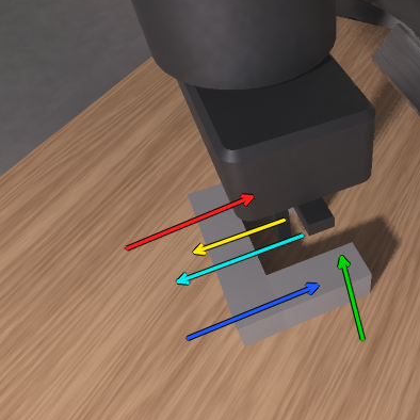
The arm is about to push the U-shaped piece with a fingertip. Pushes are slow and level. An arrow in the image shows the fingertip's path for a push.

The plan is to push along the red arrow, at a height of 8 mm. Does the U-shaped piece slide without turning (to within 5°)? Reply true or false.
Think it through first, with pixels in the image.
The push goes from [127, 248] to [251, 196].
In the image, it goes mostly right.
The center of mass is at [265, 246].
The push's line passes above the center of mass.
Pushing right, above the center of mass, turns it clockwise.
Answer: false
